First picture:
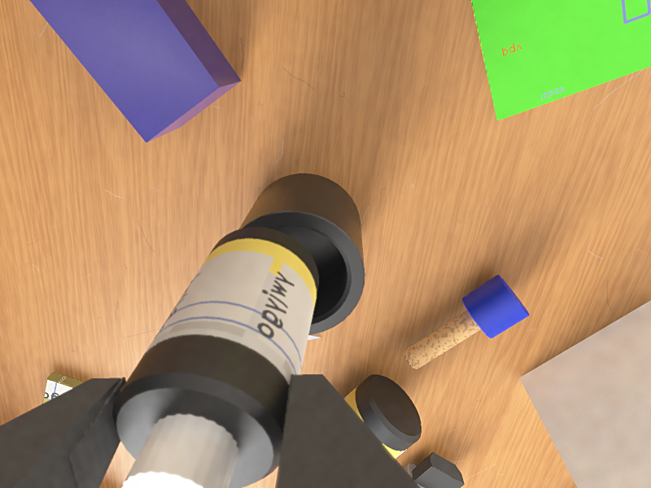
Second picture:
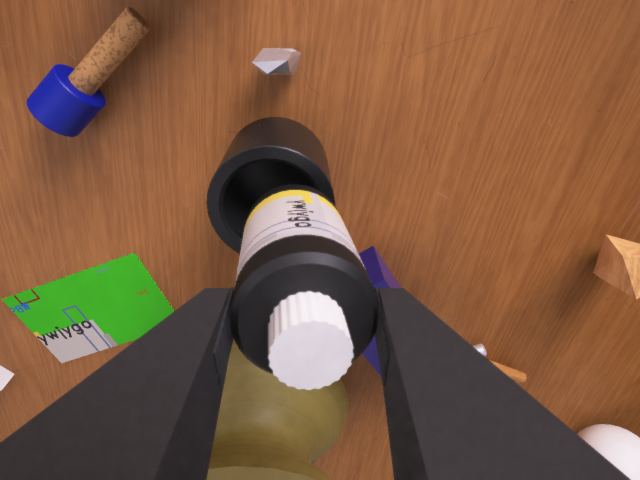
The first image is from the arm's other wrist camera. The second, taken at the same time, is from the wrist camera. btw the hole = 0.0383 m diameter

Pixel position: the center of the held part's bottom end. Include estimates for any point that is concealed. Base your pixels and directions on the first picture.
(264, 273)

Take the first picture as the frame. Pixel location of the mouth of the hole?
(293, 278)

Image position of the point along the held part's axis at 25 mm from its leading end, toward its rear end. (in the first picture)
(244, 322)

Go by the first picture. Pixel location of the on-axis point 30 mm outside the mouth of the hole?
(281, 327)

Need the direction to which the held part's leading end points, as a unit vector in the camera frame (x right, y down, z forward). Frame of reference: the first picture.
[0.10, -0.49, 0.86]

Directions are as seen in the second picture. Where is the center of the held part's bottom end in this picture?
(293, 229)

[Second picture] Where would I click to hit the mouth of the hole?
(271, 208)

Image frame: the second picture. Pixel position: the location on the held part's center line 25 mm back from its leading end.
(297, 257)

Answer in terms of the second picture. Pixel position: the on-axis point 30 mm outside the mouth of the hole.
(266, 246)

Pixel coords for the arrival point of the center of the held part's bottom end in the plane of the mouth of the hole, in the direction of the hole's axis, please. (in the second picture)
(293, 221)

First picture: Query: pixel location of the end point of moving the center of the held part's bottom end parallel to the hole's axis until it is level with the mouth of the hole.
(268, 263)

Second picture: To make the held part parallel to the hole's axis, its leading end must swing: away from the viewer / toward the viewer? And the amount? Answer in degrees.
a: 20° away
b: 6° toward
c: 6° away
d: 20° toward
b

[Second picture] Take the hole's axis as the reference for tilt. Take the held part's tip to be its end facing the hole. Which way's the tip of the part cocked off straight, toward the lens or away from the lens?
Away

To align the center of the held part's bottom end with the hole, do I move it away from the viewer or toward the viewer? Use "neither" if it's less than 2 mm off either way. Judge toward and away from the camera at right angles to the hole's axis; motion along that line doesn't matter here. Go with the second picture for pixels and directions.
Toward

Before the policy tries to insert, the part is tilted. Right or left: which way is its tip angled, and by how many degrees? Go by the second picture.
Left, 3 degrees

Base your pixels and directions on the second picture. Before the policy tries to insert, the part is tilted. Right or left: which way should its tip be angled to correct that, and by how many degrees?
Right, 3 degrees

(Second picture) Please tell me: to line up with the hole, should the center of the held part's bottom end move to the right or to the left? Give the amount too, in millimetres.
Left, 9 mm

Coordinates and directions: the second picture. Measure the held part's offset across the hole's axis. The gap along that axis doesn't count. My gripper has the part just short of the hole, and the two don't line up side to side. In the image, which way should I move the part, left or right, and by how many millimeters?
Left, 9 mm

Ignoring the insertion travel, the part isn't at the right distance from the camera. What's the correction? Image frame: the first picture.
Move it farther from the camera.

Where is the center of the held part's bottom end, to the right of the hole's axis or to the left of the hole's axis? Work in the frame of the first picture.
Left

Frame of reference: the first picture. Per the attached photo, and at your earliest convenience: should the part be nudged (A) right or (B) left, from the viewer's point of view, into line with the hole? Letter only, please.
A
